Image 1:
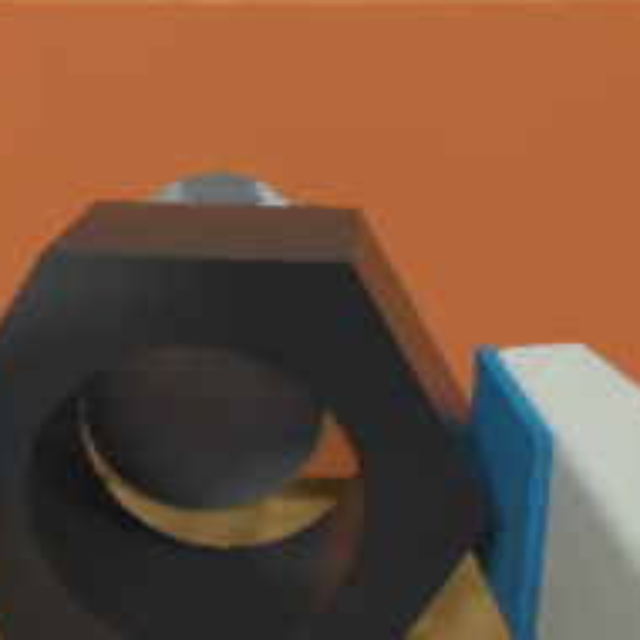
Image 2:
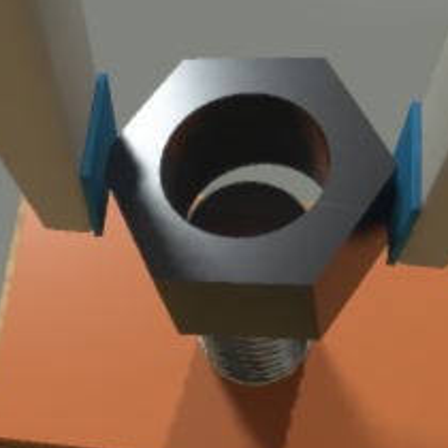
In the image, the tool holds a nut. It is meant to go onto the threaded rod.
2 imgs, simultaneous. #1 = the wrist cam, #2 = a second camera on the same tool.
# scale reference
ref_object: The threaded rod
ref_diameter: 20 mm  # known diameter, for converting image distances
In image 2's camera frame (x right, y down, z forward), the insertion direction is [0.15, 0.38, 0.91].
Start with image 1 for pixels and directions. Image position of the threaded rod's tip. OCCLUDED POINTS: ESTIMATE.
(203, 401)
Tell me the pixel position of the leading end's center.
(223, 417)
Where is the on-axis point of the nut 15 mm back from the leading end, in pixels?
(196, 493)
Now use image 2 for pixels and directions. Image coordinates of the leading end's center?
(259, 229)
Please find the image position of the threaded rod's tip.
(249, 238)
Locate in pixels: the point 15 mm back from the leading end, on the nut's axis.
(246, 170)
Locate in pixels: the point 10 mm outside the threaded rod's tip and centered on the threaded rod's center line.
(246, 204)
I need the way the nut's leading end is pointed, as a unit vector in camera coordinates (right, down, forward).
[0.23, 0.41, 0.88]
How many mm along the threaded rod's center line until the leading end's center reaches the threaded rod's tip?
3.1 mm
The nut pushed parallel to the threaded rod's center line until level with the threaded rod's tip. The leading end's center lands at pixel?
(260, 239)
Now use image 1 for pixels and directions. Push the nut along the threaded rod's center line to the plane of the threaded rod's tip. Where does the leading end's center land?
(224, 402)
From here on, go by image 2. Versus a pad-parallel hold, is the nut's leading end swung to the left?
no
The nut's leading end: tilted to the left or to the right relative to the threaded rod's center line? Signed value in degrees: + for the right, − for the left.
5
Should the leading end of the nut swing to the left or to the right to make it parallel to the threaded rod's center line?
left
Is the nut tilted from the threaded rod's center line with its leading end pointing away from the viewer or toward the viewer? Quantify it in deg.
toward, 3 degrees
